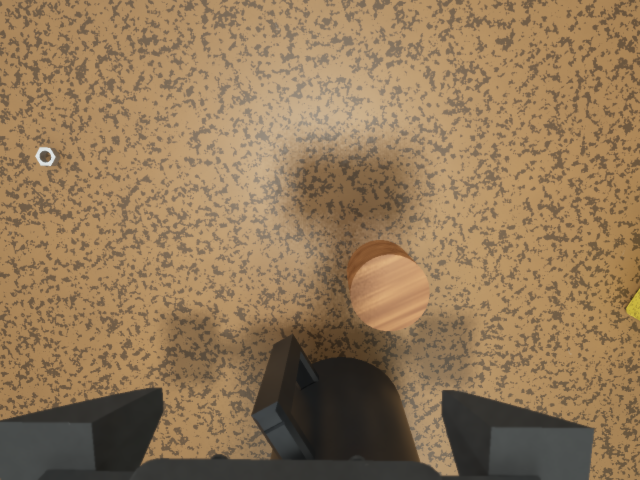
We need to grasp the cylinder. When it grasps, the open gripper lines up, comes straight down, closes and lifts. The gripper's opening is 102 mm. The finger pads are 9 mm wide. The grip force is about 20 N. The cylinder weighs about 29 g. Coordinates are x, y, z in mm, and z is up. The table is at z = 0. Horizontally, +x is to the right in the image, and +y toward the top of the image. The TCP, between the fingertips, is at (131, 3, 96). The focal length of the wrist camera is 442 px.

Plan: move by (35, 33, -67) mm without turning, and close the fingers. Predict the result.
It's held firmly, and lifts cleanly.

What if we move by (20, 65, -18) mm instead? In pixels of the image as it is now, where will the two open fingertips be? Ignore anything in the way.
(223, 218) and (489, 218)

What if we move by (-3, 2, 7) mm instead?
(145, 403) and (437, 405)

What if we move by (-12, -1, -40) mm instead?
(170, 354) and (393, 356)

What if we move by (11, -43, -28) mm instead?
(216, 455) and (446, 458)

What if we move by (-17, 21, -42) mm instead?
(156, 307) and (381, 308)

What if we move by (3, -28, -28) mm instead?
(196, 425) and (429, 428)

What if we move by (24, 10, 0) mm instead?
(227, 374) and (510, 377)
